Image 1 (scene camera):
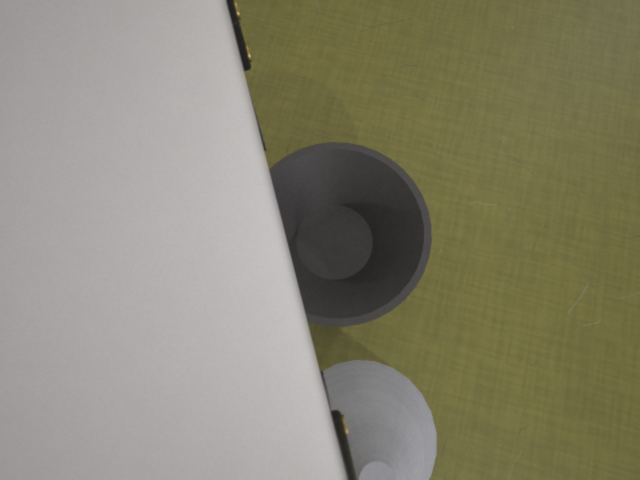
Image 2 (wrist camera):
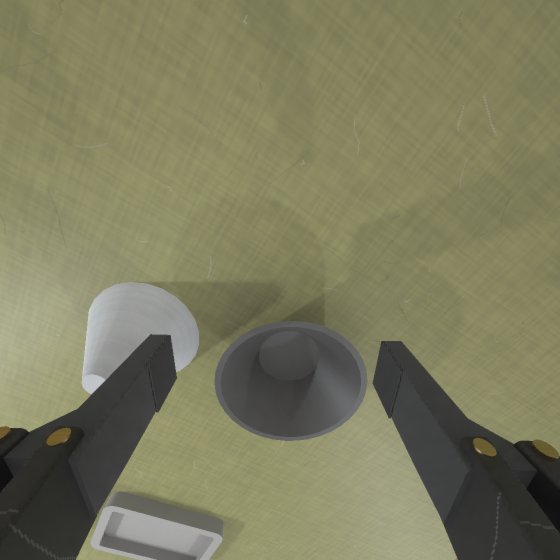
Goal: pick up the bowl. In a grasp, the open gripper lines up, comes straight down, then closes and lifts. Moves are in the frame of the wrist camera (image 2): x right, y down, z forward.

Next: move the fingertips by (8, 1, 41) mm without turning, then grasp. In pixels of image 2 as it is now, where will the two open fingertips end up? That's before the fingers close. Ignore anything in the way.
(216, 338) and (364, 342)

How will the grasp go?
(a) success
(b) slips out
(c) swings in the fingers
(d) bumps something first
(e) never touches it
a

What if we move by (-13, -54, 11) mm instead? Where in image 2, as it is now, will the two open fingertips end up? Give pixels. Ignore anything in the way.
(156, 240) and (340, 246)

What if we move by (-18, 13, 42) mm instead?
(174, 357) and (320, 361)

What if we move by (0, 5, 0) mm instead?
(174, 368) and (376, 374)

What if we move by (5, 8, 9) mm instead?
(192, 368) and (379, 373)
